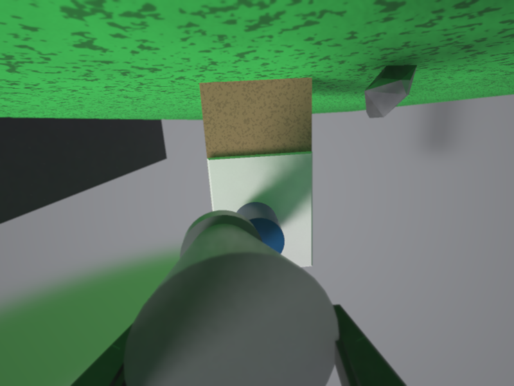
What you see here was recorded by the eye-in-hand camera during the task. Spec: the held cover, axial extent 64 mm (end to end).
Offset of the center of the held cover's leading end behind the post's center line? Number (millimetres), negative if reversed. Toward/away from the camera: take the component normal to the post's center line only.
-3.3
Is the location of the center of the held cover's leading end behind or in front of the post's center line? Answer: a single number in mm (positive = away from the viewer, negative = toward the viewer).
-3.3
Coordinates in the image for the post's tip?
(258,242)
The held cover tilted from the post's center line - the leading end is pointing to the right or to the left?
Left
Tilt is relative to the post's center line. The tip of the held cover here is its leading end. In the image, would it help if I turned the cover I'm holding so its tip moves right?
Yes
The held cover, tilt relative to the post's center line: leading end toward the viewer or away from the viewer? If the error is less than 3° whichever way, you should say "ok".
Away
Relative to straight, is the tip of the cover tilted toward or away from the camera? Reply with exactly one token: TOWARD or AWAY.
AWAY
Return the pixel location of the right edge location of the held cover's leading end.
(259,244)
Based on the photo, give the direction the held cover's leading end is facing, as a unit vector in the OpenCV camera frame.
[-0.18, -0.14, 0.97]
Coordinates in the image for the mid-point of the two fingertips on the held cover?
(242,315)
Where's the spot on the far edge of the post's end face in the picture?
(258,266)
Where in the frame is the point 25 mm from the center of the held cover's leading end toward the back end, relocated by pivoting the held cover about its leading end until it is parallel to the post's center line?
(217,280)
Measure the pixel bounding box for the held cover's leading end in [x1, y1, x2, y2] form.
[182, 209, 259, 283]
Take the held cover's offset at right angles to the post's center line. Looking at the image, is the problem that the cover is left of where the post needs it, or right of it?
It's left of it.
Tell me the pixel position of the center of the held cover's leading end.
(221,247)
